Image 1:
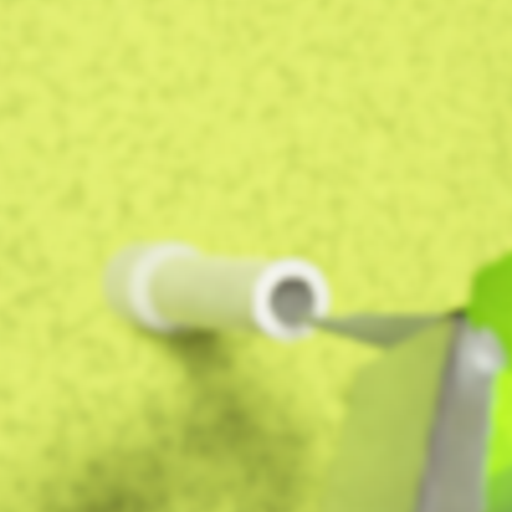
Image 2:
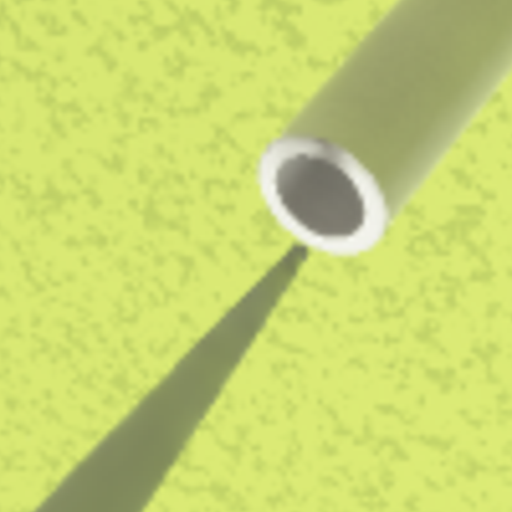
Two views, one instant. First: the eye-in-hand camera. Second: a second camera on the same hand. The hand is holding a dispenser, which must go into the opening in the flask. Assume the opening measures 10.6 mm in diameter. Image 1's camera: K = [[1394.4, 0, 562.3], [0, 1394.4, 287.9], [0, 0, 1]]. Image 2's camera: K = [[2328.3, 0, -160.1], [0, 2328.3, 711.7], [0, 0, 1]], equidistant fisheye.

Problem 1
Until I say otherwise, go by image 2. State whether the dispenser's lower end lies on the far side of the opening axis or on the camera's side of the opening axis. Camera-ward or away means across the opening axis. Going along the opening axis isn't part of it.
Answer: camera's side

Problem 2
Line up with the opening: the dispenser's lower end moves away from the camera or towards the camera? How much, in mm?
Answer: away, 3.6 mm

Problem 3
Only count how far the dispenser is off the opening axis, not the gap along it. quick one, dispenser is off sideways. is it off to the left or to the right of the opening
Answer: to the right

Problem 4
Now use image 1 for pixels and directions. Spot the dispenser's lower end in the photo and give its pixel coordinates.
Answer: [303, 320]

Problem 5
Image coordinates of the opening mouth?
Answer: [292, 300]

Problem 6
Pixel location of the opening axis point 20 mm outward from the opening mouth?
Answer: [342, 306]

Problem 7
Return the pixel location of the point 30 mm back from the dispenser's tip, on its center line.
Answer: [383, 331]

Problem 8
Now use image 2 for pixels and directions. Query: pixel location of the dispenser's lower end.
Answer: [300, 250]

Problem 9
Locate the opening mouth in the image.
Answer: [319, 197]

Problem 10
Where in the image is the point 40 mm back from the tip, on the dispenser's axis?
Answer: [92, 510]

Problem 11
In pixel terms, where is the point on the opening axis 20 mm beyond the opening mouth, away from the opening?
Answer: [224, 311]

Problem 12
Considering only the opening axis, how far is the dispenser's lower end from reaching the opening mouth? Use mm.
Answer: 10.6 mm

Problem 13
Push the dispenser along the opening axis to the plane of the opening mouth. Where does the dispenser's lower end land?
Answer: [349, 191]

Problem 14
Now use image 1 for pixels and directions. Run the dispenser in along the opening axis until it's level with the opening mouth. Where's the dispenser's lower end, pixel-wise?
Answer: [277, 316]

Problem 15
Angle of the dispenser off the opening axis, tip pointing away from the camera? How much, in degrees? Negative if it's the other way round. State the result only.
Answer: 1
